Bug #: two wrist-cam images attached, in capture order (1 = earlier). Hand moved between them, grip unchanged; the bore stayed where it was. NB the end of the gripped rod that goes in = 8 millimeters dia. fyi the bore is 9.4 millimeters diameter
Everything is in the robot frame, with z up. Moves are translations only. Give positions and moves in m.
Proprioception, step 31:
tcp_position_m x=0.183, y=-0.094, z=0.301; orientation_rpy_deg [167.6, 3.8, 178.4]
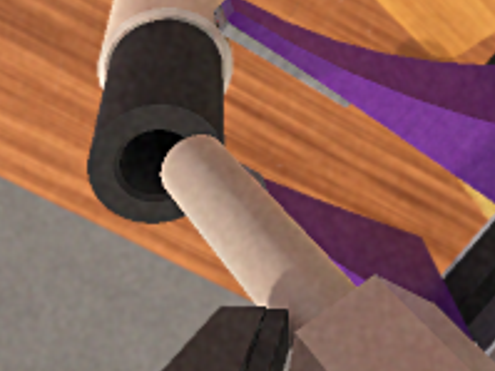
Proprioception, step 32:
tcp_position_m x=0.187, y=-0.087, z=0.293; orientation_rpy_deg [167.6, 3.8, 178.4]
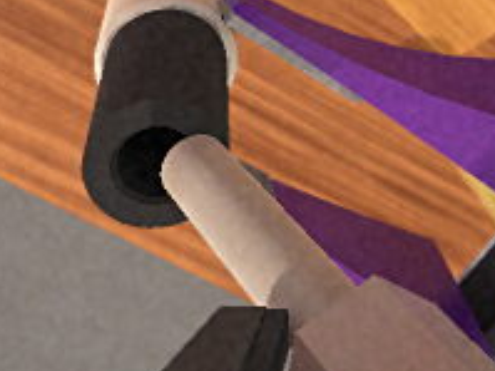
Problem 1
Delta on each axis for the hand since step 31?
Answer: x=0.004, y=0.007, z=-0.008
